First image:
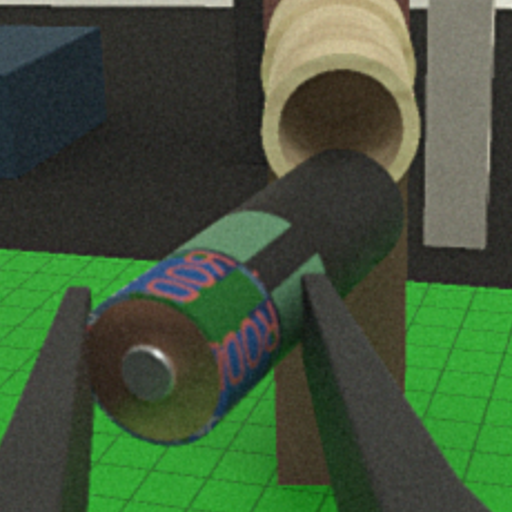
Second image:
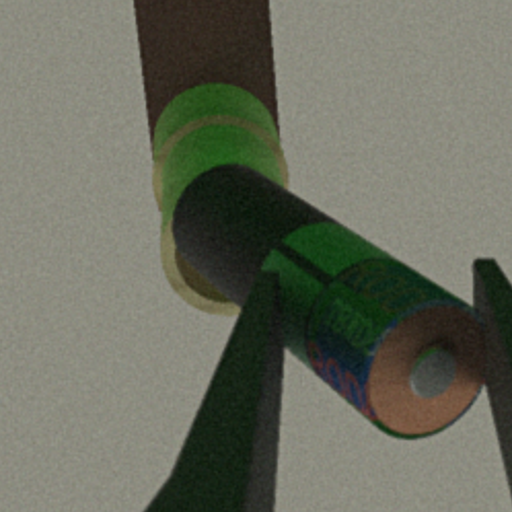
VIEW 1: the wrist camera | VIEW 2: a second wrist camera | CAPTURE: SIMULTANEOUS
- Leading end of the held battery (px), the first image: (344, 209)
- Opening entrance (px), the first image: (340, 130)
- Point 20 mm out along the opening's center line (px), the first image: (341, 164)
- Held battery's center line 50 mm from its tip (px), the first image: (218, 314)
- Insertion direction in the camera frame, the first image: [0.12, -0.37, 0.92]
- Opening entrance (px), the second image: (230, 252)
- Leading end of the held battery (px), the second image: (225, 218)
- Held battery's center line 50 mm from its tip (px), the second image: (358, 317)
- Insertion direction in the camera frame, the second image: [-0.13, -0.37, 0.92]
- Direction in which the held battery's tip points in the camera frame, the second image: [-0.47, -0.33, 0.82]
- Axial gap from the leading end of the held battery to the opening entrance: 10.3 mm
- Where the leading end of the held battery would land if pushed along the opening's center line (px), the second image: (223, 200)
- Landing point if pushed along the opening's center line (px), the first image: (343, 190)
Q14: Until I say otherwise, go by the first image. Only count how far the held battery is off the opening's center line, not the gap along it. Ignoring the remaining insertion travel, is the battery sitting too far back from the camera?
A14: Yes.
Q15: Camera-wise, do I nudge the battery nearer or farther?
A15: nearer
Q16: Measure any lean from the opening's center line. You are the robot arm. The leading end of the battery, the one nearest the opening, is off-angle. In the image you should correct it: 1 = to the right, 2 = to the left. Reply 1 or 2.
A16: 2
